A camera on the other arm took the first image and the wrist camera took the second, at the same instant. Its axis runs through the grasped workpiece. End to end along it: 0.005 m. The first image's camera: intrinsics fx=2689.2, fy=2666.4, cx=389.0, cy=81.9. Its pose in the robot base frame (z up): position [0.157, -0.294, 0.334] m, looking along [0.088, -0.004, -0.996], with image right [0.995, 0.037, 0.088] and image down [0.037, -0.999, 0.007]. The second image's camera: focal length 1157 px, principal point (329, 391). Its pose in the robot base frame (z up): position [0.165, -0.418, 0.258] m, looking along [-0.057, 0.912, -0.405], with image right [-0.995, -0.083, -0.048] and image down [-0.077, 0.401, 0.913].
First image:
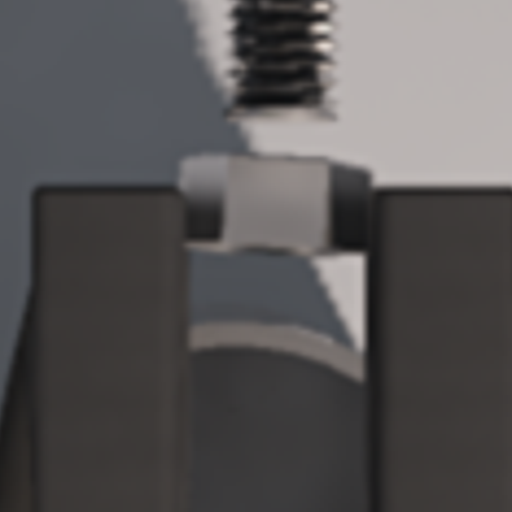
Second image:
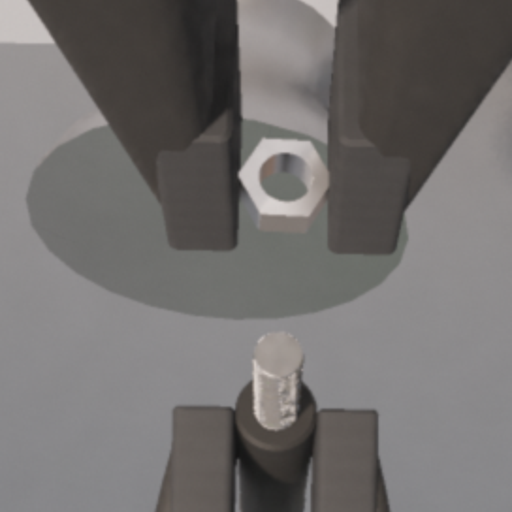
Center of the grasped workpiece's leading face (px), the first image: (278, 161)
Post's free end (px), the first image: (281, 120)
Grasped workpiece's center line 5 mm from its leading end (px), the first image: (273, 248)
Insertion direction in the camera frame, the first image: [0.01, -1.00, 0.07]
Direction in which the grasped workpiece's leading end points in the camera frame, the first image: [0.05, -0.99, 0.13]
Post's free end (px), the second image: (278, 354)
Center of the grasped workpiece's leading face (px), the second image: (282, 196)
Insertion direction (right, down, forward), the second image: [-0.06, 0.34, 0.94]
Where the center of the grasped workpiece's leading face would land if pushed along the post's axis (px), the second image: (282, 201)
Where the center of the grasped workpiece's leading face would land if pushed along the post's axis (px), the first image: (279, 138)
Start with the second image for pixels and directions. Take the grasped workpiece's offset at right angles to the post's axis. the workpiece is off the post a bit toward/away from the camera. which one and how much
away, 20 mm
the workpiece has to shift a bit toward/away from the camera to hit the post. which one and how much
toward, 20 mm
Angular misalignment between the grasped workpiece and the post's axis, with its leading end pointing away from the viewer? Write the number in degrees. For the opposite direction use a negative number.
3.5
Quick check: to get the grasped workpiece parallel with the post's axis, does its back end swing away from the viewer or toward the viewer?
Away
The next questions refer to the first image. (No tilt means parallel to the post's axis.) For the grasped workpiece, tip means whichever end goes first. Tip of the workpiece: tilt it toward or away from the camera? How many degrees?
Toward, 3.5°
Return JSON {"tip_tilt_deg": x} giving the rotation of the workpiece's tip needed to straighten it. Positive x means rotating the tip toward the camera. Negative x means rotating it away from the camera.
{"tip_tilt_deg": 3.5}
